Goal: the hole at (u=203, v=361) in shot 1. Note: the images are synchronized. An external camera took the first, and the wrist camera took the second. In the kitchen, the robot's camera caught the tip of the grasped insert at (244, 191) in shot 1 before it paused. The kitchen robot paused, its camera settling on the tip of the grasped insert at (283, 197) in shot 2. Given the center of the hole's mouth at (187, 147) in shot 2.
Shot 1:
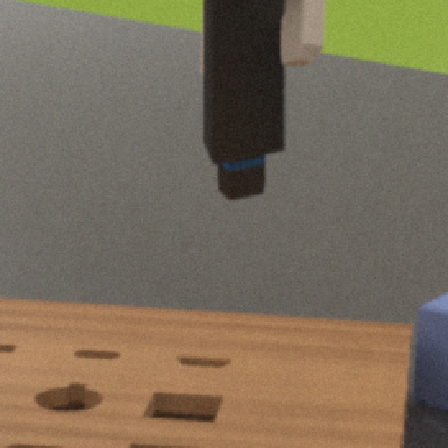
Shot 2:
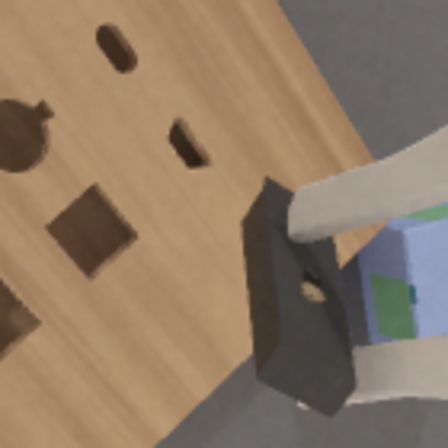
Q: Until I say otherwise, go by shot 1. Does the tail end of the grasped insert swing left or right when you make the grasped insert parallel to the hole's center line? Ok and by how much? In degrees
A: 1 degree right
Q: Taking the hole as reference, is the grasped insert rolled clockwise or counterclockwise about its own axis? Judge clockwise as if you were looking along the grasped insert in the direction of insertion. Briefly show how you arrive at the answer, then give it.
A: Across its leading end, its midline runs from (220, 196) to (267, 186)
Matched to the hole, that would run from (219, 189) to (268, 193)
So it's rolled about 24° counterclockwise
Answer: Counterclockwise
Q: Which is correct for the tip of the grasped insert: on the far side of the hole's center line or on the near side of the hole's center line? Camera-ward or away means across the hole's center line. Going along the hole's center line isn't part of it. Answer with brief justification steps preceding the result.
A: Shot 1: leading end at (244, 191), hole at (203, 361)
Shot 2: leading end at (283, 197), hole at (187, 147)
Let g be the gap along the axis, d the offset away from shot 1's camera, and s the offset to the right in shot 1
s ≈ 6.1 mm
In shot 1 it looks 27.7 mm out along the axis: 0.94 g + 0.34 d = 27.7
In shot 2 it looks 6.5 mm across the axis (down is positive): -0.73 d + 0.69 s = 6.5
Solving: g = 30.6 mm, d = -3.1 mm
Answer: Near side
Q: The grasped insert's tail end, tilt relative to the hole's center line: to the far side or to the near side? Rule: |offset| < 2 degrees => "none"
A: Near side
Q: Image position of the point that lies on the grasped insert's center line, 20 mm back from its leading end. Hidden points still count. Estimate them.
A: (244, 98)
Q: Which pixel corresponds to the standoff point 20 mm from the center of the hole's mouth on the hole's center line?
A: (205, 248)
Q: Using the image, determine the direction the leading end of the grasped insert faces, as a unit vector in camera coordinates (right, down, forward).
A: [-0.02, 0.63, 0.78]
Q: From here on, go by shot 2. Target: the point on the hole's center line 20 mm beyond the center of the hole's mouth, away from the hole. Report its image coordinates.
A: (238, 148)
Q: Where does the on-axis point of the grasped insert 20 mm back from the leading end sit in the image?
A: (291, 259)
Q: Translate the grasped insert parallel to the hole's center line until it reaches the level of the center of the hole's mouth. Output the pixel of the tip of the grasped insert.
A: (200, 188)
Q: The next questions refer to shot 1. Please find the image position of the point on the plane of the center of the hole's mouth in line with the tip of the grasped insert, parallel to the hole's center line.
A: (239, 368)
